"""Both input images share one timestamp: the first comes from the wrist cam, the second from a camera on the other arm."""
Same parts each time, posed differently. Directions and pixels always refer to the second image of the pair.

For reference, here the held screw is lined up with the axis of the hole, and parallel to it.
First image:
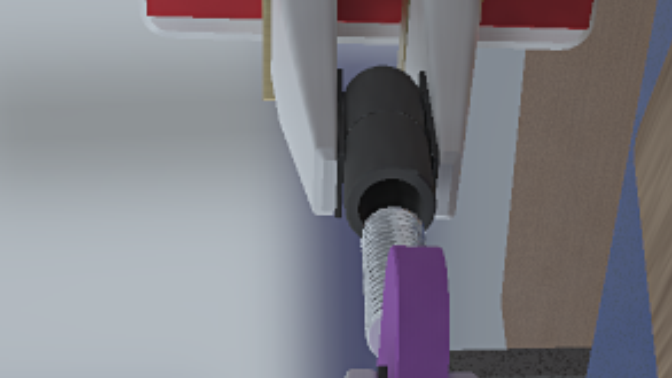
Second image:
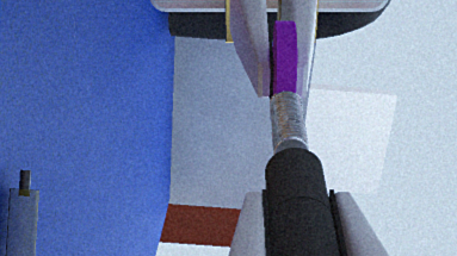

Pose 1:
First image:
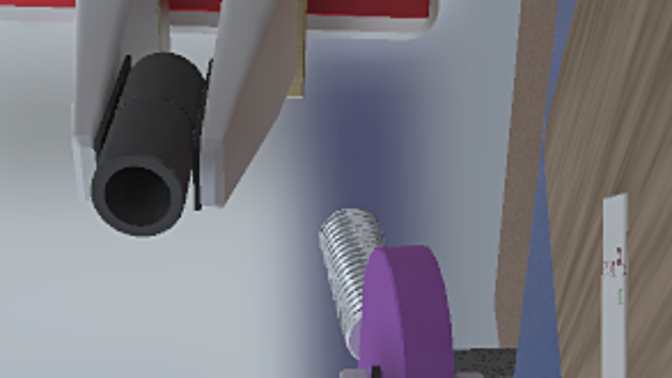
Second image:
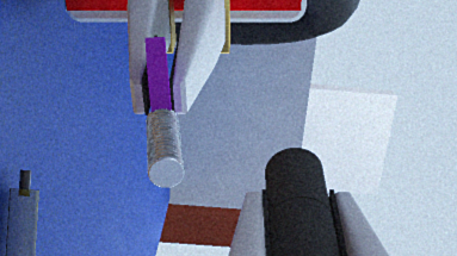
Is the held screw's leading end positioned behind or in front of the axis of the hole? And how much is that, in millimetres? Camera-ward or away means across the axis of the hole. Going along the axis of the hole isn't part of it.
5 mm behind
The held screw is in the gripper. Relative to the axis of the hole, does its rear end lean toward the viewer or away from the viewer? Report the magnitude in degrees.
0°
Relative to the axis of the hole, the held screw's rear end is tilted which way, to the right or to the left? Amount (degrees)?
8° left
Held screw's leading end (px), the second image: (166, 173)
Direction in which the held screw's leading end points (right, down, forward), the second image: [0.14, 0.62, -0.77]

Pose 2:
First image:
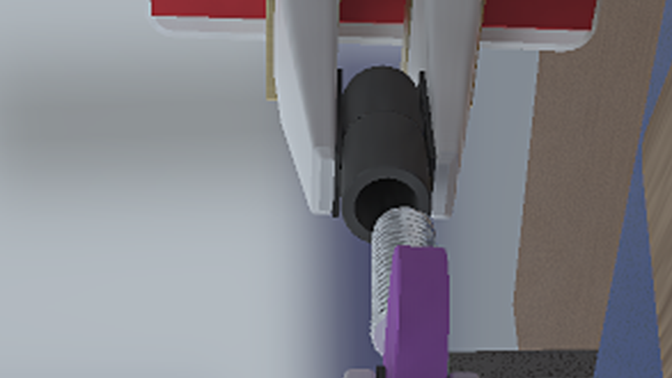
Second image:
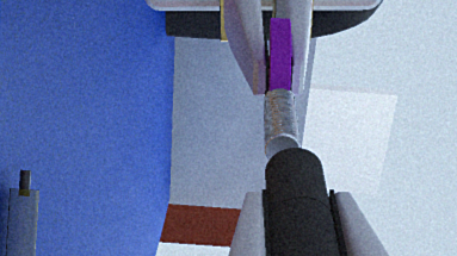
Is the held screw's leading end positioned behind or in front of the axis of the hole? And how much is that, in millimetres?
1 mm in front
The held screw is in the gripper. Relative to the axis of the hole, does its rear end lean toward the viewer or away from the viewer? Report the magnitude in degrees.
0°
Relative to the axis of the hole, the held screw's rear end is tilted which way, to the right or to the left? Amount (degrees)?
1° right
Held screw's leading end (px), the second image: (282, 150)
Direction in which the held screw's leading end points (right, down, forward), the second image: [-0.02, 0.62, -0.79]

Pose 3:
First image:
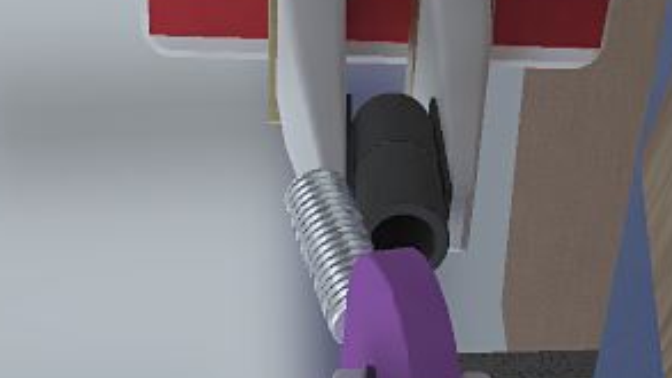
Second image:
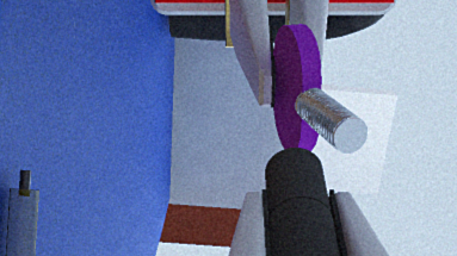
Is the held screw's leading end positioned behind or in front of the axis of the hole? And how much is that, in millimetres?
6 mm in front
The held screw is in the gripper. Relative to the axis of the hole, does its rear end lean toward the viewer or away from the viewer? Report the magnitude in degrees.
7° away
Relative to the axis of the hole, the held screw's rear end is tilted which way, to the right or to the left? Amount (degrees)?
17° left
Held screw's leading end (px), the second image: (350, 136)
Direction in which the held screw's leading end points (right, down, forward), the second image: [0.26, 0.45, -0.86]

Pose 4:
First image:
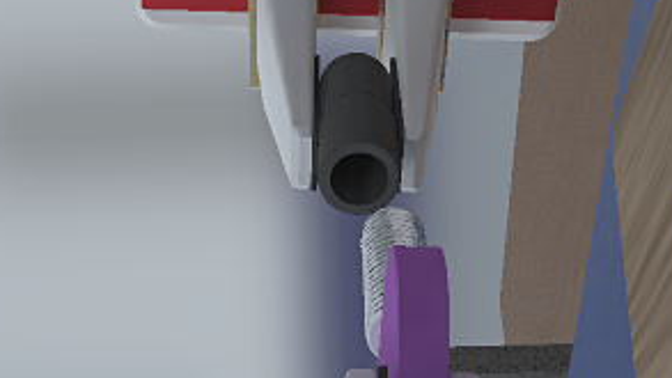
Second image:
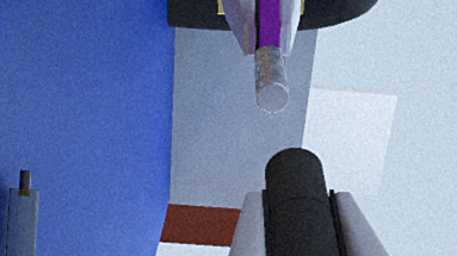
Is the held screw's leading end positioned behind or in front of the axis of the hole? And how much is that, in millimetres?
6 mm in front
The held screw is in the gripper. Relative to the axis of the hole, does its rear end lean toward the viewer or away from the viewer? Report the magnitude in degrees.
0°
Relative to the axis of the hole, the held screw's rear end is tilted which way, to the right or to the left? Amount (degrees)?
0°
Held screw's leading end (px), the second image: (272, 98)
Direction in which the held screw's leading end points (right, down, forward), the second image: [0.00, 0.62, -0.79]

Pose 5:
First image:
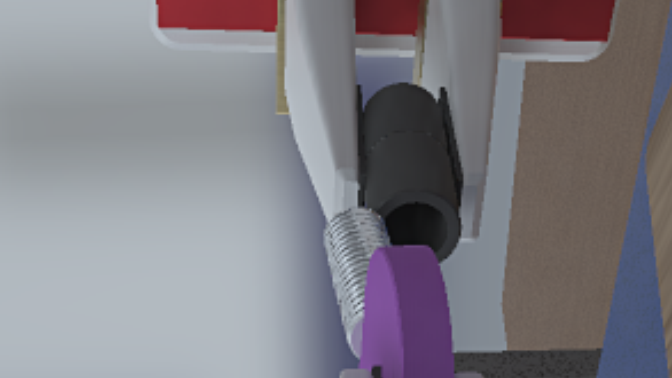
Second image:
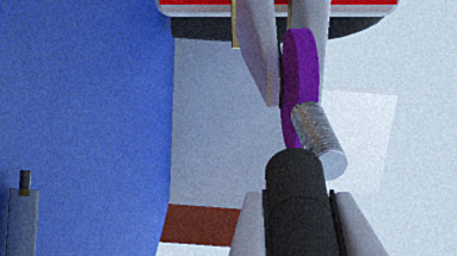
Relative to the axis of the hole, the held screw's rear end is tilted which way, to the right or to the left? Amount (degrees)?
7° left
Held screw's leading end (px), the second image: (330, 166)
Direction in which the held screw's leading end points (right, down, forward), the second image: [0.13, 0.61, -0.78]
